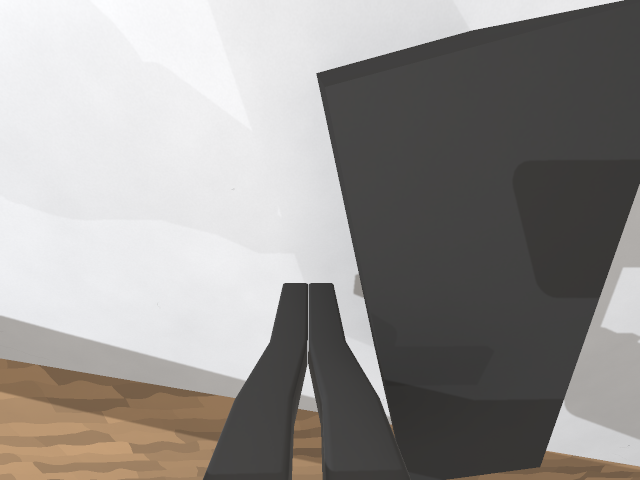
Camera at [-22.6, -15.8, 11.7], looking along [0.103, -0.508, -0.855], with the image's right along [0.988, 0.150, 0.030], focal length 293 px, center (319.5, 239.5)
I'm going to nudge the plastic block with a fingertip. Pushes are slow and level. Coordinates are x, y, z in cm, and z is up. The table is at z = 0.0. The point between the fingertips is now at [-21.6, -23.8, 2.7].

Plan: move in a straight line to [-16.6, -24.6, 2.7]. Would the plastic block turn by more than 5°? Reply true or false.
true
